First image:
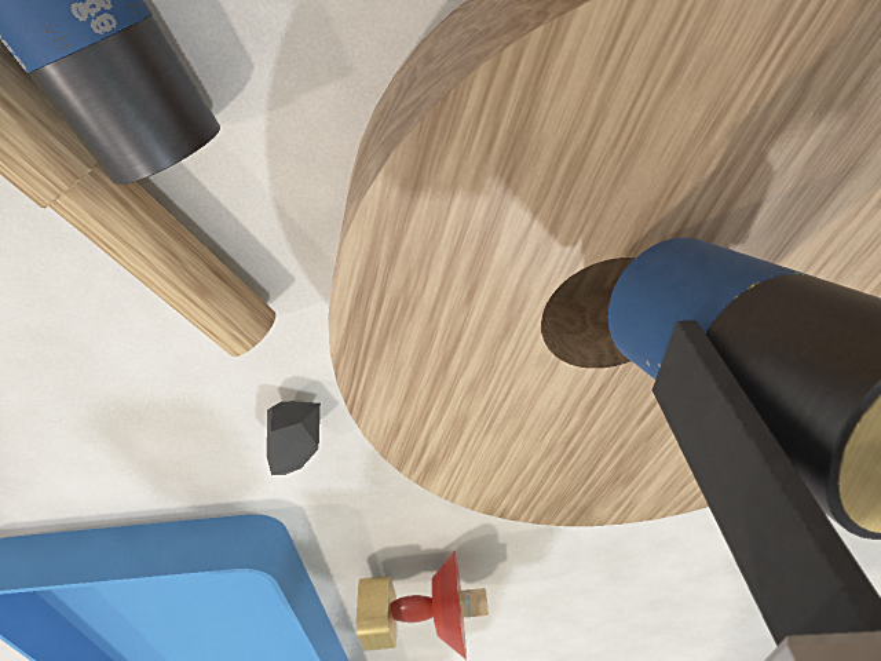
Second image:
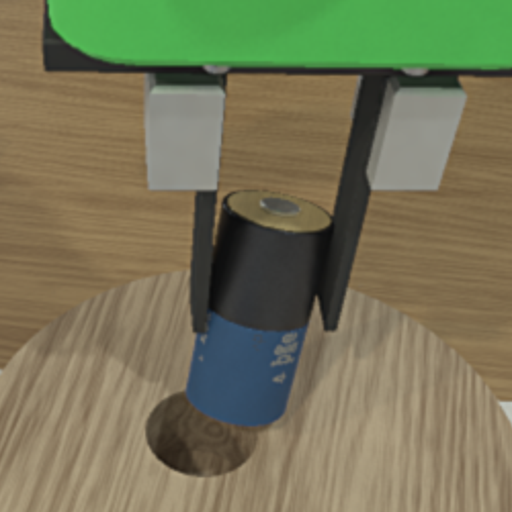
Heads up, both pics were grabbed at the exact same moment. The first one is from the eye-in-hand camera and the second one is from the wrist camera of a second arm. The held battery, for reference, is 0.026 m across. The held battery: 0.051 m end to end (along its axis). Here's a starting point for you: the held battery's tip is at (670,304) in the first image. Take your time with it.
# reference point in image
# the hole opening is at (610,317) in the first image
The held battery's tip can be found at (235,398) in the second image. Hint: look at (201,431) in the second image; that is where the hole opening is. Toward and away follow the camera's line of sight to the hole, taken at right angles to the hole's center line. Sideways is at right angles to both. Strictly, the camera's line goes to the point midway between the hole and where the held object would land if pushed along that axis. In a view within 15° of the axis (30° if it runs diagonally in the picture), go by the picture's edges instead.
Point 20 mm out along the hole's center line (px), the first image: (643,386)
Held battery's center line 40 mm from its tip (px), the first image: (853,402)
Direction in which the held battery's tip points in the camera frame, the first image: [-0.20, -0.35, 0.92]
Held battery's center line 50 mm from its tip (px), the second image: (279,210)
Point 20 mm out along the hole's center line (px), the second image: (206,378)
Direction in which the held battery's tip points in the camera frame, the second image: [-0.17, 0.81, 0.56]
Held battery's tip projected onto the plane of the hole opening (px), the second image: (234,410)
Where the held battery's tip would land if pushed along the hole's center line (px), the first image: (661,290)
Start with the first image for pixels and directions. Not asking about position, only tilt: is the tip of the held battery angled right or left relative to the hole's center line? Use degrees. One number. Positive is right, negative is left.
-17
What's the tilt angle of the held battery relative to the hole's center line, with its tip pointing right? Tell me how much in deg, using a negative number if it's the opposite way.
-17
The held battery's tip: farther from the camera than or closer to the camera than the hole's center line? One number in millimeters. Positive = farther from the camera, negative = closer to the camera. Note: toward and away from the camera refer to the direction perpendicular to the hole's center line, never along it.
-0.4
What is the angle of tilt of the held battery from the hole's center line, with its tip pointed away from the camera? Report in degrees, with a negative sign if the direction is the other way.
+10
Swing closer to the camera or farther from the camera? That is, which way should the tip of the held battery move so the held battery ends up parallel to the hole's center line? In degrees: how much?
Closer, 10°
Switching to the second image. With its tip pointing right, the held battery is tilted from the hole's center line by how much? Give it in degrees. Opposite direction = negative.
-5
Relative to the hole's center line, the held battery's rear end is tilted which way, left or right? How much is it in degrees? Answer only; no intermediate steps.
Right, 5°
